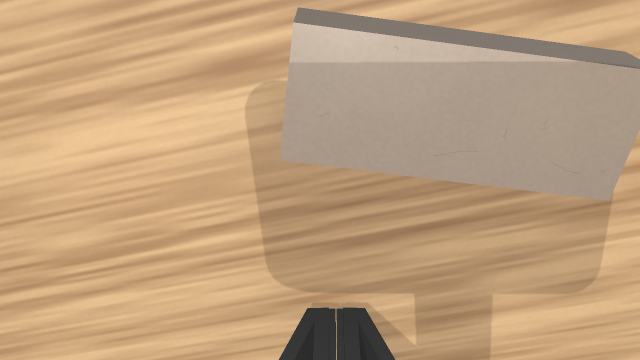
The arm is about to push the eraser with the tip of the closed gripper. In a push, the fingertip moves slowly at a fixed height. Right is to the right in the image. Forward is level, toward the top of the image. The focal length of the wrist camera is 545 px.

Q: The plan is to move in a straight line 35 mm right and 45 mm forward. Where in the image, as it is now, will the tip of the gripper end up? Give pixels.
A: (555, 131)

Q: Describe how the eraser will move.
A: It slides, and turns counterclockwise by about 30° (seen from above).

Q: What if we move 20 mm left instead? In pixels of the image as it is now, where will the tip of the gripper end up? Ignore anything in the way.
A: (239, 336)
